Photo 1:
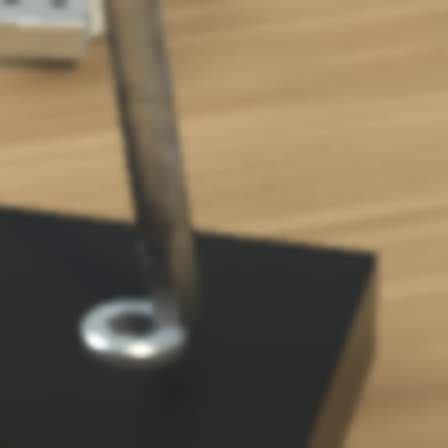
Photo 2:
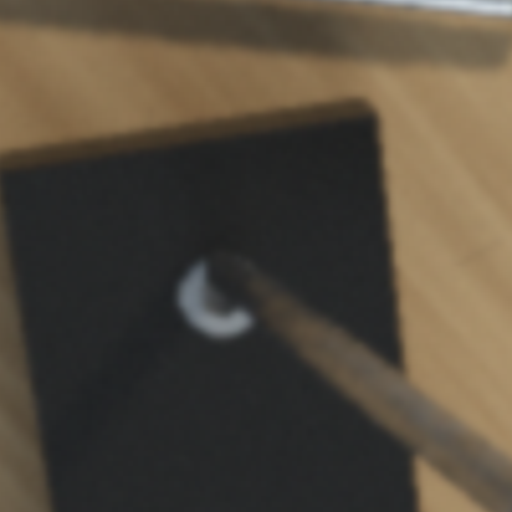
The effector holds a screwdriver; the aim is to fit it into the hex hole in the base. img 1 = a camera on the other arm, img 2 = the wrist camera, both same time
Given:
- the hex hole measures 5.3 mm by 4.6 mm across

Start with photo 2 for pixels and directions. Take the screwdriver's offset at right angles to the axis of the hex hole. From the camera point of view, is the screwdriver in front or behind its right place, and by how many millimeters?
In front, 3.7 mm

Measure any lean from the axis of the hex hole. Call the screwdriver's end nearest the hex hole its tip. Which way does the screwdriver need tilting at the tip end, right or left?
Right

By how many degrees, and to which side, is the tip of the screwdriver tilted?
14° to the left

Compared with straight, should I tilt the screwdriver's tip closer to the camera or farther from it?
Farther from the camera.

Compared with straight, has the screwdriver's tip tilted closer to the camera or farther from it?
Closer to the camera.
